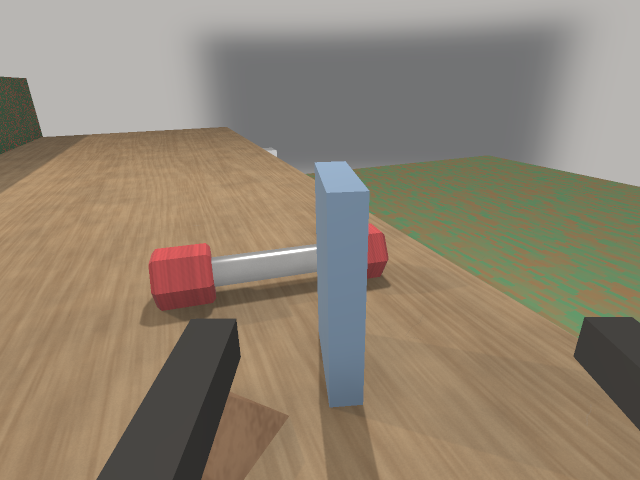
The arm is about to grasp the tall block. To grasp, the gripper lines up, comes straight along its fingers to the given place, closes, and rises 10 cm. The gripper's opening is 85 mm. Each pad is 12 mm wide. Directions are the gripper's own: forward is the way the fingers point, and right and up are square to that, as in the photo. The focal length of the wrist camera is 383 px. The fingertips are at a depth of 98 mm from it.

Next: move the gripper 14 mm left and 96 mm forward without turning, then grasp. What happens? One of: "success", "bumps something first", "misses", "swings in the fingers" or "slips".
success
